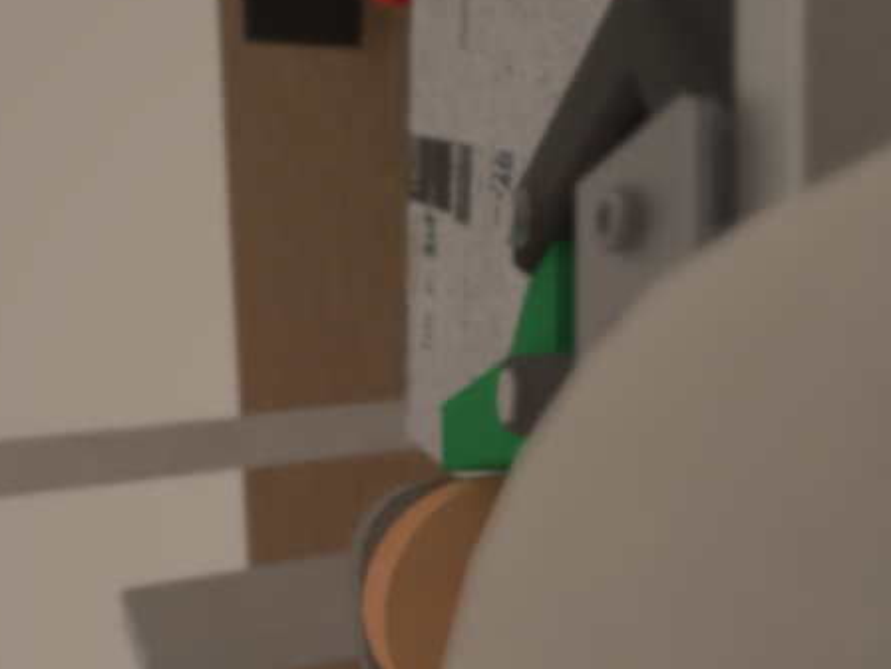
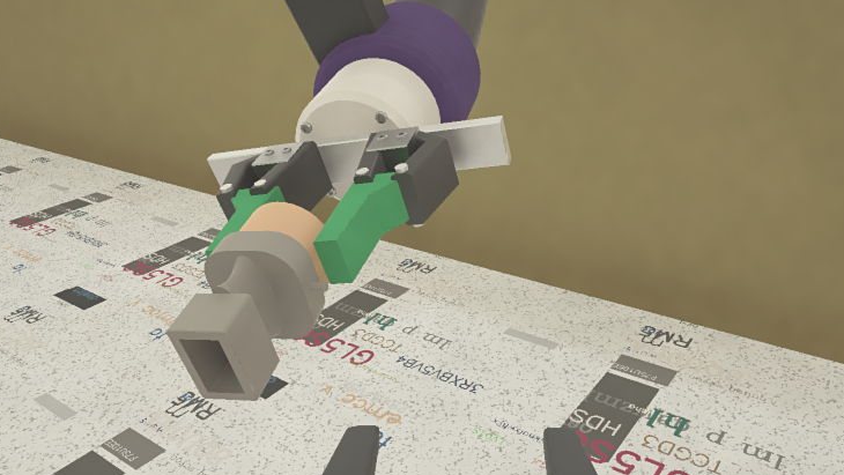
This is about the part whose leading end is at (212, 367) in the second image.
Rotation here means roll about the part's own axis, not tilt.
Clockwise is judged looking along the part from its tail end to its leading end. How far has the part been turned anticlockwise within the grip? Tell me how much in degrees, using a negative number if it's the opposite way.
4
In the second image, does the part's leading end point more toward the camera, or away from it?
Toward
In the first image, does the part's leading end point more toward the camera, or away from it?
Away
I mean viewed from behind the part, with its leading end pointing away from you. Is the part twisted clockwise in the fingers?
No
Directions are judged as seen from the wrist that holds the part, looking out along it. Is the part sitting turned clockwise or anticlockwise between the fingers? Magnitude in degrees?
Anticlockwise, 4 degrees
